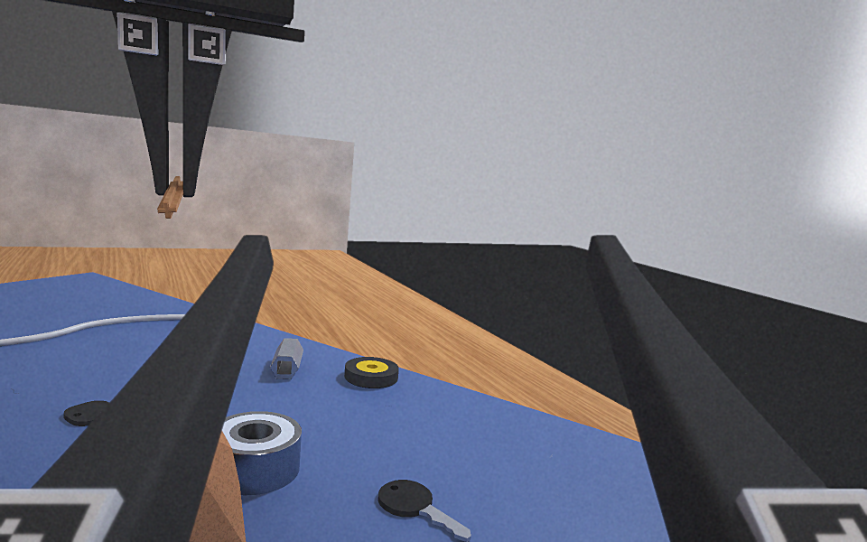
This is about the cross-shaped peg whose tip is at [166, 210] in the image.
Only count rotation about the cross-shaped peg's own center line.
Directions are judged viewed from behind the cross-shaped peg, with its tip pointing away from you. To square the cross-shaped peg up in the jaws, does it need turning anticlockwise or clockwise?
Anticlockwise
